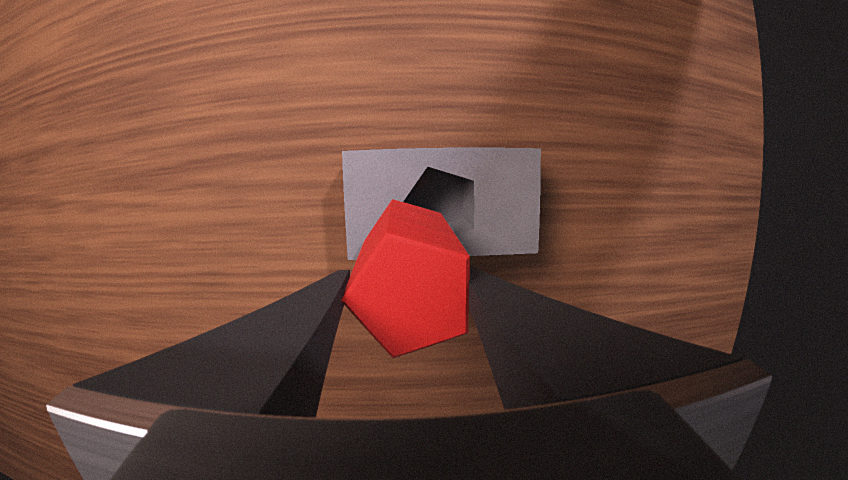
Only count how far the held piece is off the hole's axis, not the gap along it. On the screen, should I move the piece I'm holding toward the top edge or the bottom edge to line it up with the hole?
top
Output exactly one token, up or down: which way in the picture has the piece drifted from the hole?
down
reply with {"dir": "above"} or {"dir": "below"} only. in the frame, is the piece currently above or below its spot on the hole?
{"dir": "below"}
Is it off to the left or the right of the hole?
left
